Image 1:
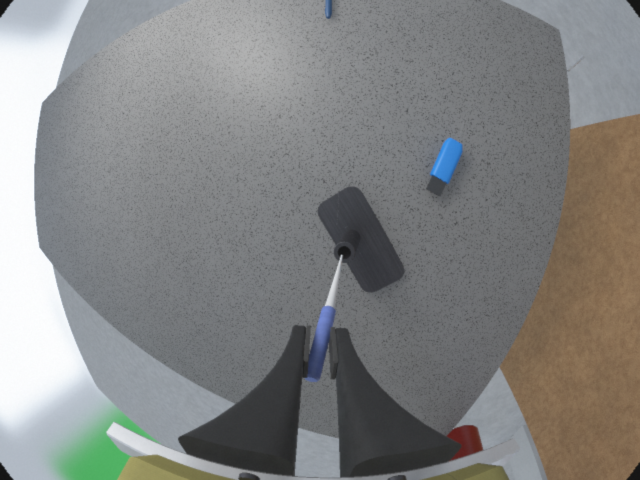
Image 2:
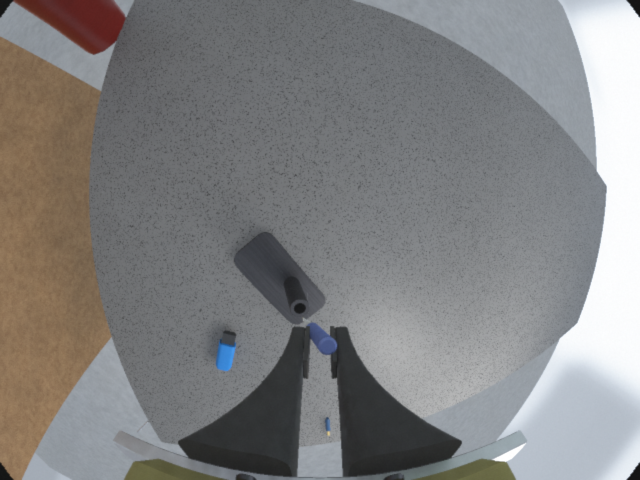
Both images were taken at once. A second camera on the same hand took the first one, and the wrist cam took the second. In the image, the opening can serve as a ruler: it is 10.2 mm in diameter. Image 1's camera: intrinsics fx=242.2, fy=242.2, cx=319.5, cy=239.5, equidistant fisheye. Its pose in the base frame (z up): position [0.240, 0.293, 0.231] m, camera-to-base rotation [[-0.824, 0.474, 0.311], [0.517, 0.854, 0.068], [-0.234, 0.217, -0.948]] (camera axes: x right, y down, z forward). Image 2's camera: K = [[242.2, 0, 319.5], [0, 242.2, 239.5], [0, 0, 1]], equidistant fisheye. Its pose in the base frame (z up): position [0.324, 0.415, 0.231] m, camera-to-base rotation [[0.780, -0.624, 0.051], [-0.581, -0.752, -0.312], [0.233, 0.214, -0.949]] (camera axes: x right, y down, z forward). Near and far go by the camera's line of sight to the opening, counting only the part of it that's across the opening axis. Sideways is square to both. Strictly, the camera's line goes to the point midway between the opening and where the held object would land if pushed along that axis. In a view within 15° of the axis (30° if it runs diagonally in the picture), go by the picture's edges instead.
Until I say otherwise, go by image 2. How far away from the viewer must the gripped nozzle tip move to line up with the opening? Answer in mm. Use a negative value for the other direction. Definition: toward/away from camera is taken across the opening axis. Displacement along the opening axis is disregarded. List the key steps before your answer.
Image 2: tip at [302, 317], opening at [299, 308]
Image 1: tip at [341, 255], opening at [344, 252]
Let g be the gap along the axis, d the offset away from image 2's camera, and s the offset to the right in image 2
s ≈ -0.3 mm
In image 2 it looks 7.7 mm out along the axis: 0.5 g + 0.87 d = 7.7
In image 1 it looks 2.6 mm out along the axis: 0.3 g - 0.79 d + 0.54 s = 2.6
Solving: g = 12.9 mm, d = 1.4 mm
Answer: -1.4
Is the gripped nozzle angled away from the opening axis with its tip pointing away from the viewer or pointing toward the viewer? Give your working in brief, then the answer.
If it were straight, the gripped nozzle would be seen about 32° from end-on
It's seen about 10° from end-on
Its rear end leans 32 - 10 = 22° toward the viewer, so its tip points away from the viewer
Answer: Away
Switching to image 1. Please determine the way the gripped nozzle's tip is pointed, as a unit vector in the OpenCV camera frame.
[0.21, -0.58, 0.79]
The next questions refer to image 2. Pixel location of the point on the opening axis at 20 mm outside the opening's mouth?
[304, 320]
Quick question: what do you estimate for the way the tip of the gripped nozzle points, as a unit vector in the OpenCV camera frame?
[-0.18, 0.18, 0.97]
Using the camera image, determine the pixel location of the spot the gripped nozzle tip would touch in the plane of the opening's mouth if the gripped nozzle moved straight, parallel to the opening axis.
[300, 310]
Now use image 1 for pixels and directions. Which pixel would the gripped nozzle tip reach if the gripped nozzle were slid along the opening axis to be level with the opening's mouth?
[344, 250]
